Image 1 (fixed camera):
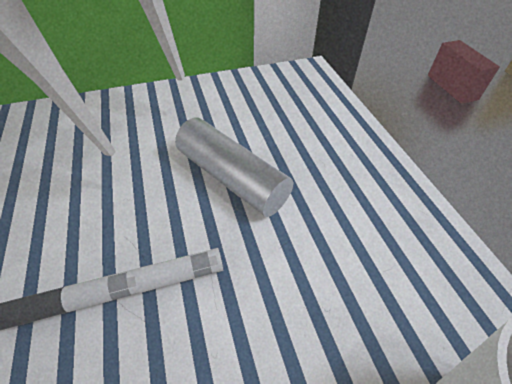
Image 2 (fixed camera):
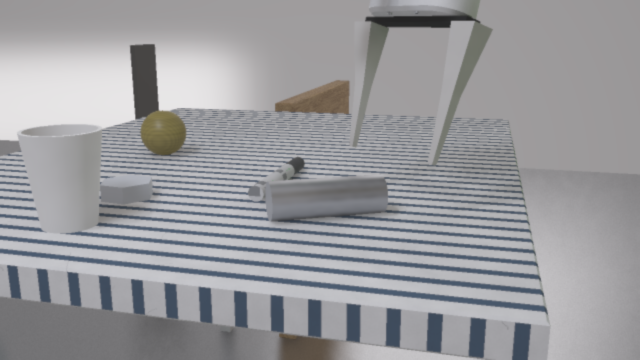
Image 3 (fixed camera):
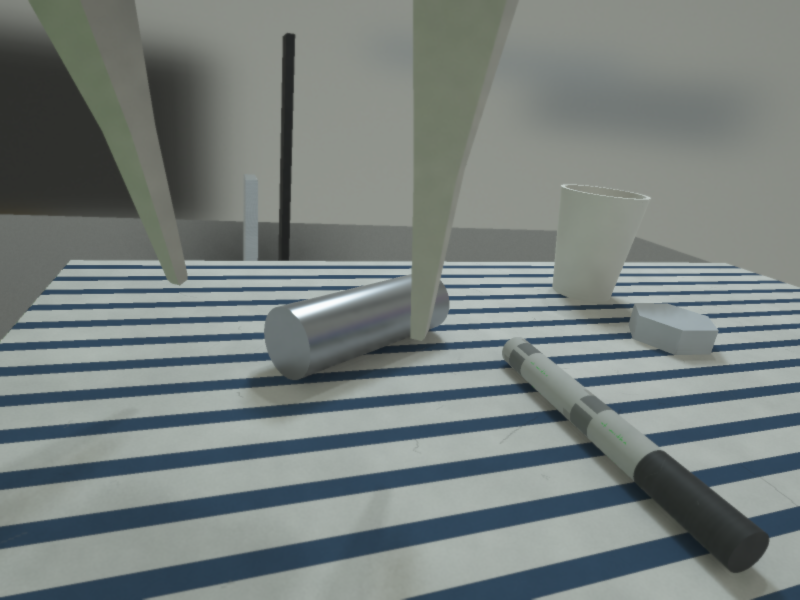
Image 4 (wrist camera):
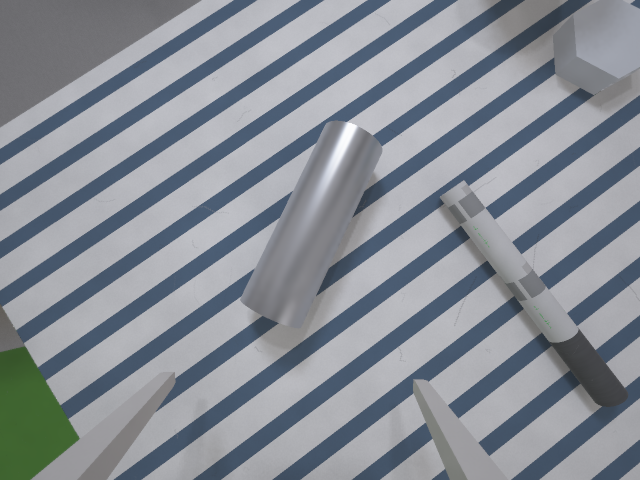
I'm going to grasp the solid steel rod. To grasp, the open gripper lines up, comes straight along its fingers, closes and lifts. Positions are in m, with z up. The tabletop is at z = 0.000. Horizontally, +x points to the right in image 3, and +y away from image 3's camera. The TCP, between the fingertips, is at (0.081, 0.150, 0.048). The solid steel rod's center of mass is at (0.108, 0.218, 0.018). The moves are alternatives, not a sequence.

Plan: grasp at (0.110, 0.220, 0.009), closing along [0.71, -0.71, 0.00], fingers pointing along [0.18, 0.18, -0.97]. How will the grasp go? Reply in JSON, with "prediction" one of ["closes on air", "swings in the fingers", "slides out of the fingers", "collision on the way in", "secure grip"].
{"prediction": "secure grip"}

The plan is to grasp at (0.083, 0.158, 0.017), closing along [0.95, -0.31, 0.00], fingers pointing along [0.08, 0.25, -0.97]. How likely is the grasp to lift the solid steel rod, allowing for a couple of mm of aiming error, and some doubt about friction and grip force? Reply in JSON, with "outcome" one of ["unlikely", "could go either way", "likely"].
{"outcome": "unlikely"}

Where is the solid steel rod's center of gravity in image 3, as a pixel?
(365, 318)
